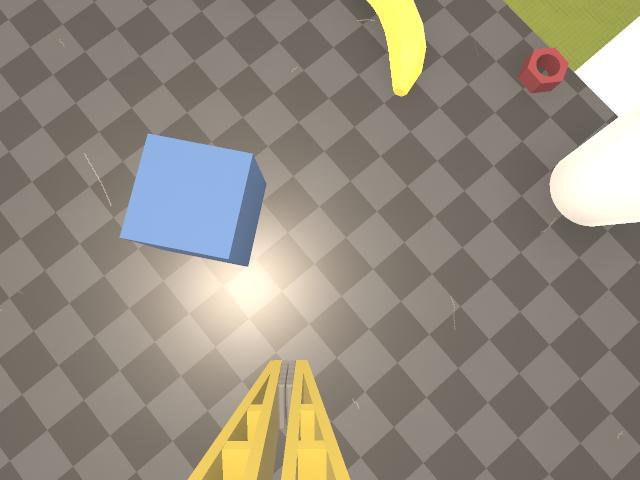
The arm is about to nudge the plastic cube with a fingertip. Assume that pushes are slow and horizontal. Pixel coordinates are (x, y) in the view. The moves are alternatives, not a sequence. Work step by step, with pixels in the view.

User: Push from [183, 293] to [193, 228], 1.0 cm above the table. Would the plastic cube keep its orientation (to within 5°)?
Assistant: Center of mass: [203, 207]
Looking along the push, its line passes 1.0 cm left of the center of mass.
Pushing on the left turns it clockwise.
Answer: No

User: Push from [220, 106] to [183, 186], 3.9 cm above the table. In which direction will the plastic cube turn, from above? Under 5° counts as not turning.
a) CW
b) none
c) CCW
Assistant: Center of mass: [203, 207]
Looking along the push, its line passes 1.2 cm right of the center of mass.
Pushing on the right turns it counterclockwise.
Answer: c

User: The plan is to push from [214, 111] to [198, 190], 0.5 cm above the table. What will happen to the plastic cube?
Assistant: Center of mass: [203, 207]
Looking along the push, its line passes 1.4 cm right of the center of mass.
Pushing on the right turns it counterclockwise.
Answer: It slides, and turns counterclockwise by about 10° (seen from above).

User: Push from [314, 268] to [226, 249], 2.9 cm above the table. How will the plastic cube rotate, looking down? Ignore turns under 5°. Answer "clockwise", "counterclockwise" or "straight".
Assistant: Center of mass: [203, 207]
Looking along the push, its line passes 2.2 cm left of the center of mass.
Pushing on the left turns it clockwise.
Answer: clockwise

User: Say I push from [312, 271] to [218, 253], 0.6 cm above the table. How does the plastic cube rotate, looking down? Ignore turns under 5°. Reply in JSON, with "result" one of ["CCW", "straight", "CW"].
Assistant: Center of mass: [203, 207]
Looking along the push, its line passes 2.5 cm left of the center of mass.
Pushing on the left turns it clockwise.
Answer: {"result": "CW"}
